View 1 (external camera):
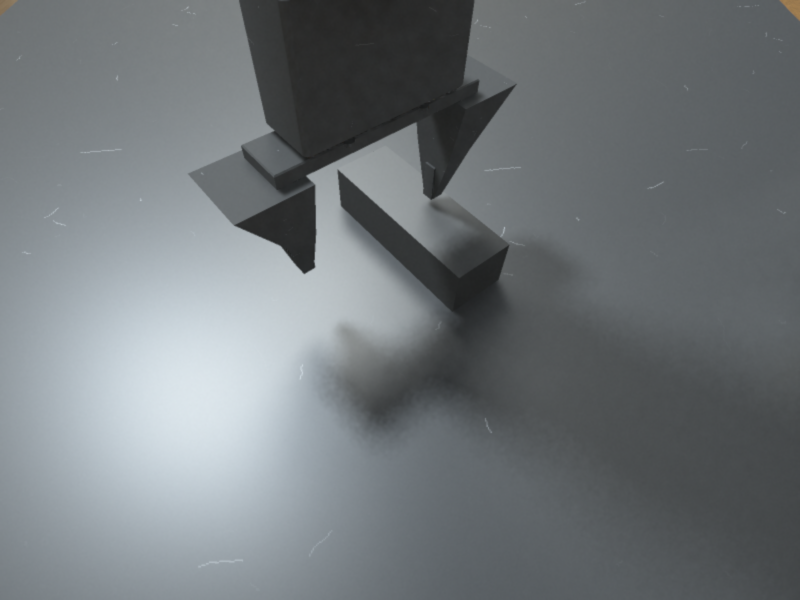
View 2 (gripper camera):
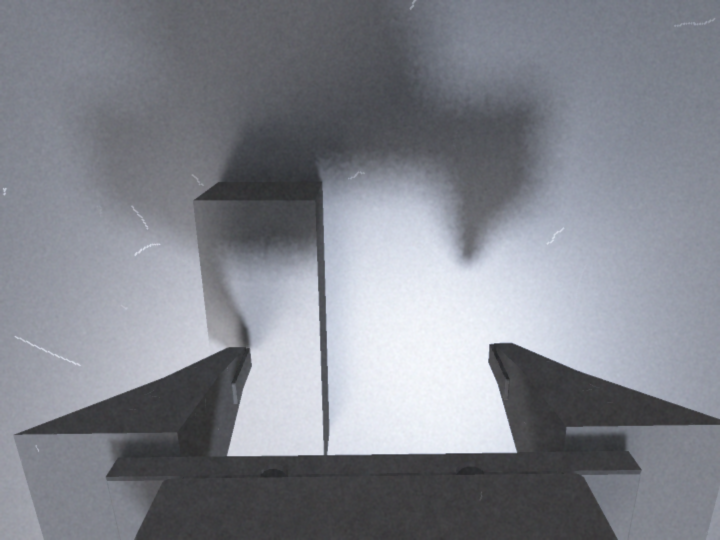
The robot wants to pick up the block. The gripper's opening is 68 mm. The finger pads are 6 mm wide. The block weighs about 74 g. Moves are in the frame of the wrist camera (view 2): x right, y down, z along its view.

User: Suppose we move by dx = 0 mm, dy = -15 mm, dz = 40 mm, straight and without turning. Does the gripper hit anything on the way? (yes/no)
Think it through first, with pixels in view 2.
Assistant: Path of the gripper's tip: (369, 354) to (368, 297)
Height above the table: 32 mm to -11 mm
After 6 mm, a finger hits the block at (250, 339).
Answer: yes

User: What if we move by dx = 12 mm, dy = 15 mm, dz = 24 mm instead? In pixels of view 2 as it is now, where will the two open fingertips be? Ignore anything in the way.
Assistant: (301, 390) and (506, 387)

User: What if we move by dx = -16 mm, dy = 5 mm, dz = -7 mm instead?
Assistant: (187, 381) and (436, 377)

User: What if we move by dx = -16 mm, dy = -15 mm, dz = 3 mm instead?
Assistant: (198, 304) and (429, 300)

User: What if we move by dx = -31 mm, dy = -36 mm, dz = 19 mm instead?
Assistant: (168, 235) and (378, 231)
